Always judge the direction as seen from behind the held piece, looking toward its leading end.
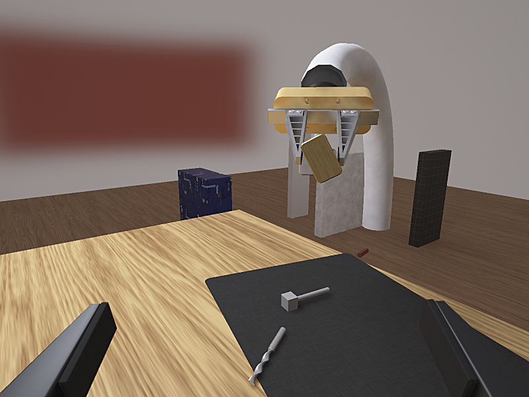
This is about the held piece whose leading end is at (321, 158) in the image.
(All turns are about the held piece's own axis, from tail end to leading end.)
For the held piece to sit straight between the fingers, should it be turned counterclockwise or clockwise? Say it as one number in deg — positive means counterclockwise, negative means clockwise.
29
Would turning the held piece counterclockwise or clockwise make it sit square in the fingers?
Counterclockwise
